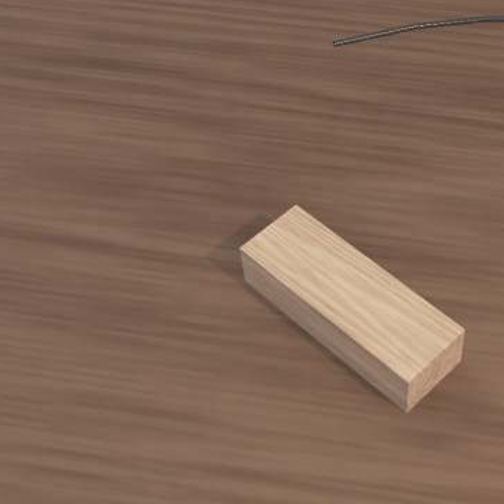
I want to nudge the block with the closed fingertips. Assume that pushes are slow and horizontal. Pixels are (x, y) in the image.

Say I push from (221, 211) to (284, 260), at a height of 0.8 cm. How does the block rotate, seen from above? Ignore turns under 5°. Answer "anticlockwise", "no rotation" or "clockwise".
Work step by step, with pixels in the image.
In the image, it goes mostly right.
The center of mass is at (348, 304). Projected to the push's height, it's at (349, 309).
The push's line passes through the center of mass.
Pushing right, through the center of mass, slides it with almost no turn.
Answer: no rotation
